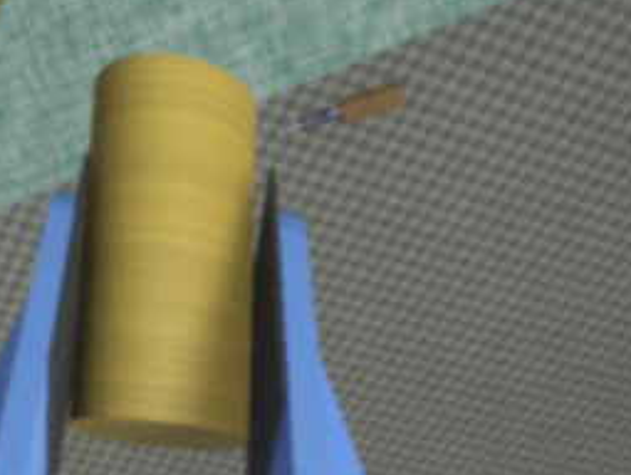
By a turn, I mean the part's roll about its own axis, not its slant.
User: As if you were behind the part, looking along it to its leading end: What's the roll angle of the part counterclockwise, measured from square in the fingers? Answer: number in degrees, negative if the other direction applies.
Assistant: 16.7
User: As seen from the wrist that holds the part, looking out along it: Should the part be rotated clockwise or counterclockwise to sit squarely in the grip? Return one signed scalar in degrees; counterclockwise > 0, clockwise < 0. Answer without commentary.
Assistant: -16.7
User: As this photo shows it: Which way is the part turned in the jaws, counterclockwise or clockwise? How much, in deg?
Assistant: 16.7° counterclockwise
